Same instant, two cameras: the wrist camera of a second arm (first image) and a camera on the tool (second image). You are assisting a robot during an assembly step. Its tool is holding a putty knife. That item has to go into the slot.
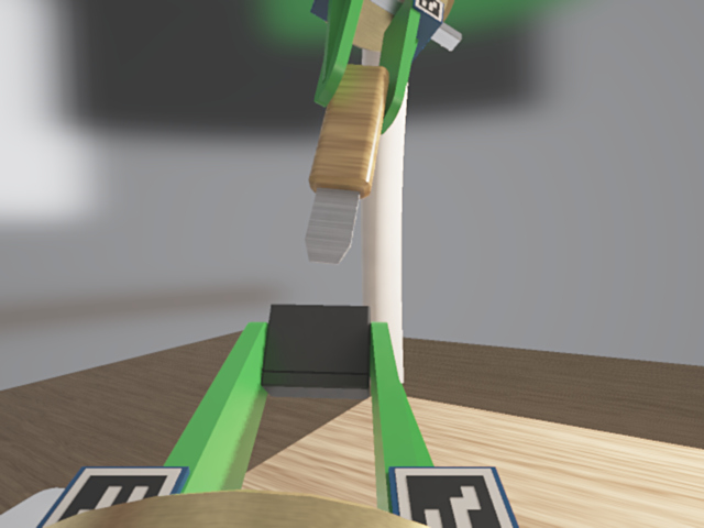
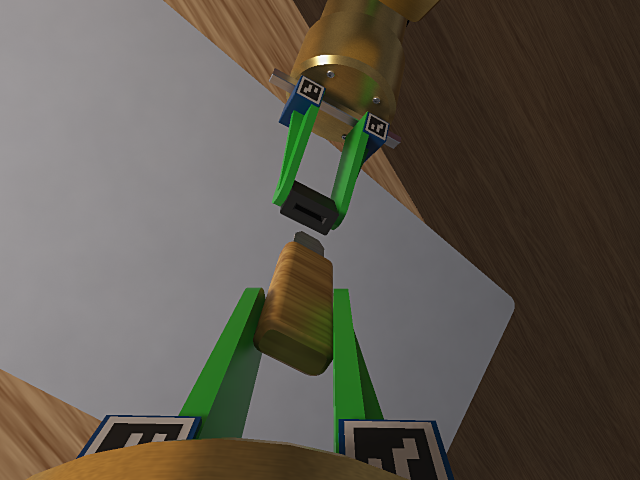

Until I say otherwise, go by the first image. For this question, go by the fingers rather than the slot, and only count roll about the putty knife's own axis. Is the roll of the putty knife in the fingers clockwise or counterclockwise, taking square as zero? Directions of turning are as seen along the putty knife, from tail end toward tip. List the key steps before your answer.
Across its tip, its midline runs from [309, 261] to [337, 264]
Square in the fingers, that would run from [310, 258] to [336, 267]
So it's rolled about 30° clockwise
=> Clockwise
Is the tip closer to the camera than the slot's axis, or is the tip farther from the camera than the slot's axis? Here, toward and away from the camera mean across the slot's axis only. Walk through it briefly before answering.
The first image: tip at [323, 263], slot at [322, 314]
The second image: tip at [310, 236], slot at [309, 213]
Let g be the gap along the axis, d the offset away from the first image's camera, and s the offset to the right in the first image
s ≈ -1.0 mm
In the first image it looks 17.5 mm out along the axis: 0.93 g - 0.36 d = 17.5
In the second image it looks 11.5 mm out along the axis: 0.35 g + 0.82 d - 0.45 s = 11.5
Solving: g = 20.6 mm, d = 4.7 mm
=> Farther
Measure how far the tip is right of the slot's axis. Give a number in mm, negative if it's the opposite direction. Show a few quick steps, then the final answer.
Tip at [323, 263], slot at [322, 314]
Gap along the axis ≈ 20.6 mm
Pushed straight in, it lands at [319, 319]
Its miss has a component of 3.3 px left
Scale that way ≈ 3.16 px/mm
Offset = 3.3 / 3.16 = 1.0 mm
=> -1.0
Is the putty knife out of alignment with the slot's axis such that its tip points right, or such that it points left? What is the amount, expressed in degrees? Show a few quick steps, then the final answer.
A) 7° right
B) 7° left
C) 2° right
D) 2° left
Tip at [323, 263]
50 mm back along its center line: [346, 153]
If it were straight, that would be at [332, 153]
The difference has a component of 14.4 px right
At about 2.5 px/mm, that's 14.4 / 2.5 = 5.8 mm
Its tail end leans asin(5.8 / 50) = 7° that way, so its tip points left
=> B
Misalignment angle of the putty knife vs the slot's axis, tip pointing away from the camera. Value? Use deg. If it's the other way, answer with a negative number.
1
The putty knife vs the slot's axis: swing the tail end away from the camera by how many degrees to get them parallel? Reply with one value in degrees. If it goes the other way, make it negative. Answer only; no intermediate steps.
1
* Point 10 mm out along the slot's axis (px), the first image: [324, 285]
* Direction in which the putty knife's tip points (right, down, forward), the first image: [-0.15, 0.87, -0.48]
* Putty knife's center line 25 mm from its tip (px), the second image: [307, 255]
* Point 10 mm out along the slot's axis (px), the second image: [310, 220]
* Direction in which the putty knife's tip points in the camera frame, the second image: [0.02, -0.33, 0.94]
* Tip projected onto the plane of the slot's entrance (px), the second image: [308, 221]
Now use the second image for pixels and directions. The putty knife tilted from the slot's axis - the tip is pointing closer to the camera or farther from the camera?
Farther
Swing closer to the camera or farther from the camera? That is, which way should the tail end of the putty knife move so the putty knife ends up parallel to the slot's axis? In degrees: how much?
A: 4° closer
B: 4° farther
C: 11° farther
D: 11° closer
B
